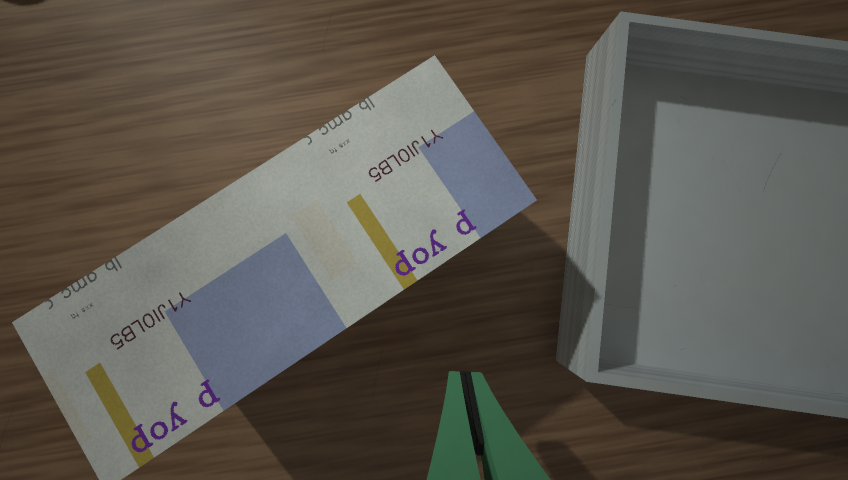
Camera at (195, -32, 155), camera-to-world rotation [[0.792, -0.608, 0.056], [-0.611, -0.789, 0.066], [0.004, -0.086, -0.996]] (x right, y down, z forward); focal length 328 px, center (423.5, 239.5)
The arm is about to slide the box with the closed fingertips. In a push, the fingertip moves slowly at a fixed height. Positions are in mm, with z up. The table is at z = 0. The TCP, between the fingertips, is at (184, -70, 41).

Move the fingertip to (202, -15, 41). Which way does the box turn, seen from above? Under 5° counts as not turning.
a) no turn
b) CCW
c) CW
b
